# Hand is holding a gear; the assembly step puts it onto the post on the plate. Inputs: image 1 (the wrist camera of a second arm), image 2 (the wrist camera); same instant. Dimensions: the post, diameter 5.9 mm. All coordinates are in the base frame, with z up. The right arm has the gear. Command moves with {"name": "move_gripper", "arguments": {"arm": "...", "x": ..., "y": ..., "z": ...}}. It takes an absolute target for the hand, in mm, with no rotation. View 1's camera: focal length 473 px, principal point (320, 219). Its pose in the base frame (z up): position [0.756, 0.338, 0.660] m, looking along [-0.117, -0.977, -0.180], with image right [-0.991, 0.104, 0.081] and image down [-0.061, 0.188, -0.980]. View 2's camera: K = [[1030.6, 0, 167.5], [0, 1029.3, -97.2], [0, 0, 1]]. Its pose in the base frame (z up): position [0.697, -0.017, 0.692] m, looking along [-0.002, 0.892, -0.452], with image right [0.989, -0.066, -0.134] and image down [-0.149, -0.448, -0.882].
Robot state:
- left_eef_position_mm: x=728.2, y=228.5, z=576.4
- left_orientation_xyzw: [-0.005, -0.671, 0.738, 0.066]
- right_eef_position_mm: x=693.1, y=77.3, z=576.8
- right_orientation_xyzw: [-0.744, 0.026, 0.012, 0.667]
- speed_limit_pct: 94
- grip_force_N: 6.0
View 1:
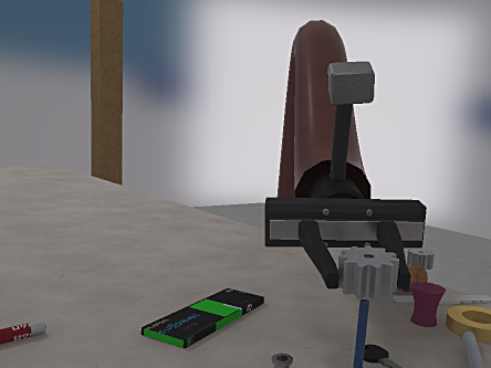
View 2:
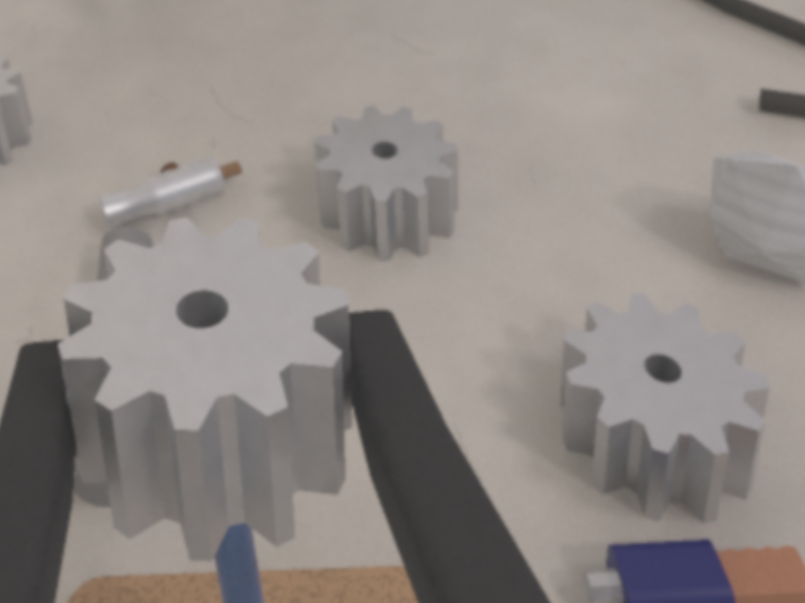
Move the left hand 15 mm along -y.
{"name": "move_gripper", "arguments": {"arm": "left", "x": 728.2, "y": 213.5, "z": 576.4}}
